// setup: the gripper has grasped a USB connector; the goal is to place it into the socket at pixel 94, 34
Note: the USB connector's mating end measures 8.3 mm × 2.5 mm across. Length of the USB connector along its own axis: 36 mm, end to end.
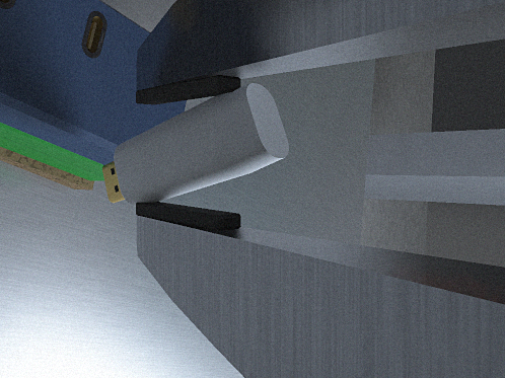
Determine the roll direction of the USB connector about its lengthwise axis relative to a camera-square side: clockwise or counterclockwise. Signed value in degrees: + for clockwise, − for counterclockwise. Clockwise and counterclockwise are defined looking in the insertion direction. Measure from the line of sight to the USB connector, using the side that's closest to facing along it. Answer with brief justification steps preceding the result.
Across its tip, its midline runs from (105, 165) to (112, 203)
Square to the camera, that would run from (101, 166) to (116, 202)
So it's rolled about 15° clockwise
=> 15

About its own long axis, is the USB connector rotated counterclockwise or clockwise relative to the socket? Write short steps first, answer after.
Across its tip, its midline runs from (105, 165) to (112, 203)
Matched to the socket, that would run from (109, 166) to (107, 202)
So it's rolled about 19° counterclockwise
=> counterclockwise

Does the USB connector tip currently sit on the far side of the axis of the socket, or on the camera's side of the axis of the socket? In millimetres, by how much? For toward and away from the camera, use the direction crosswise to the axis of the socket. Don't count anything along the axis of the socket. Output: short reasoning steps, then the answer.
Tip at (108, 184), socket at (94, 34)
Gap along the axis ≈ 3.0 mm
Pushed straight in, it lands at (100, 184)
Its miss has a component of 28.7 px towards the camera
Scale that way ≈ 3.57 px/mm
Offset = 28.7 / 3.57 = 8.0 mm
=> camera's side, 8.0 mm

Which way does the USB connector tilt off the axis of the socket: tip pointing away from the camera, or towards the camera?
towards

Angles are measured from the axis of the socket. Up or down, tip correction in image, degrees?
Up 14°

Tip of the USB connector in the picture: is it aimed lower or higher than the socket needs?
lower
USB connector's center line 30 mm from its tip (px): (231, 134)
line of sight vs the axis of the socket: 42°
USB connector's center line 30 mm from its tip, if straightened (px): (235, 184)
